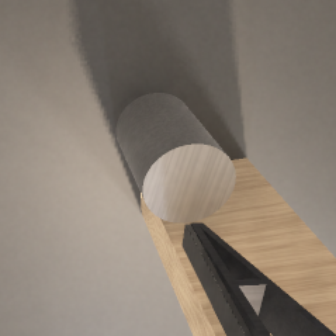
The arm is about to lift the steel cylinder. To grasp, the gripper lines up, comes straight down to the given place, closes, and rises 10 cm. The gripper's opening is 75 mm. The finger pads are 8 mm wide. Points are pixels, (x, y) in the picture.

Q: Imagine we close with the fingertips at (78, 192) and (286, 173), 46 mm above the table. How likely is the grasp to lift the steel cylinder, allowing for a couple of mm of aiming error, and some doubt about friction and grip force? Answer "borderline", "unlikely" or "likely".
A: borderline
